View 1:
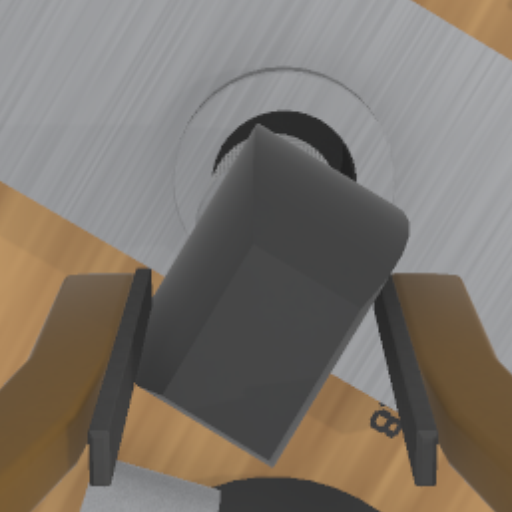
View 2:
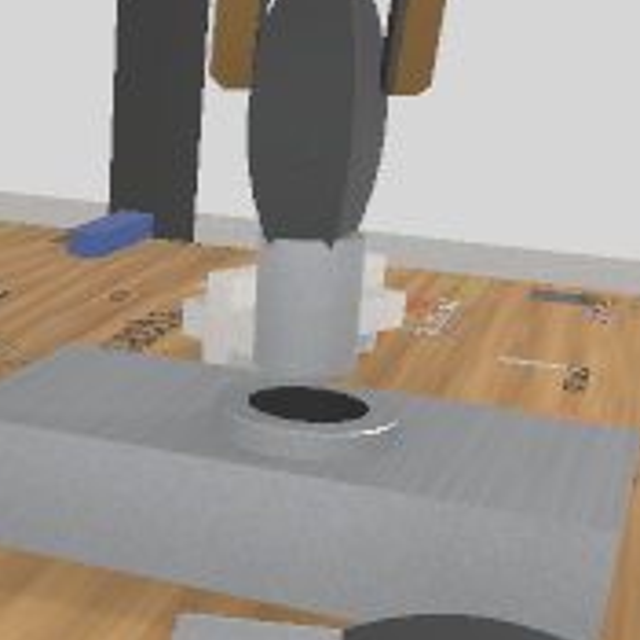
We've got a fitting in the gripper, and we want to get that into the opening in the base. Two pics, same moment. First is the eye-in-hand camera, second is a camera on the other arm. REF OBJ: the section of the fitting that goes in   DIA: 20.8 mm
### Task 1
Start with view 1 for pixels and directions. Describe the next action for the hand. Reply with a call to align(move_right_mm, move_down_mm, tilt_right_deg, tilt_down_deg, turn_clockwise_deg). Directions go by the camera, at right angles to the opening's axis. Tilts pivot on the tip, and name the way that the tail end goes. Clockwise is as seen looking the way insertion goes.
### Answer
align(1.9, -0.5, 2, 4, 0)
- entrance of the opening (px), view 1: [284, 182]
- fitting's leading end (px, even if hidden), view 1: [273, 197]
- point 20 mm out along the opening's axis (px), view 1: [287, 214]
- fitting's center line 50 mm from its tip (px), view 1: [266, 285]
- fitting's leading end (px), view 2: [304, 366]
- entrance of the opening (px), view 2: [308, 403]
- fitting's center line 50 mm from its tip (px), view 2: [320, 99]
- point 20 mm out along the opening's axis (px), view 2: [318, 305]
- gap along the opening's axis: 8 mm
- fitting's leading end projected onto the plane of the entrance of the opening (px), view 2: [299, 404]
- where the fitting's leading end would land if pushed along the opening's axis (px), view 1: [273, 185]
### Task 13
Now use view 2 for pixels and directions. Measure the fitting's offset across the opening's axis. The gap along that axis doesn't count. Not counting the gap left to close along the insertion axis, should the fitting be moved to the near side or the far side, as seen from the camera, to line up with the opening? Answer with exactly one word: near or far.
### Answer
far
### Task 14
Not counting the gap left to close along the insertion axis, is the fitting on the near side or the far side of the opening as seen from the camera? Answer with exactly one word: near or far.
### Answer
near
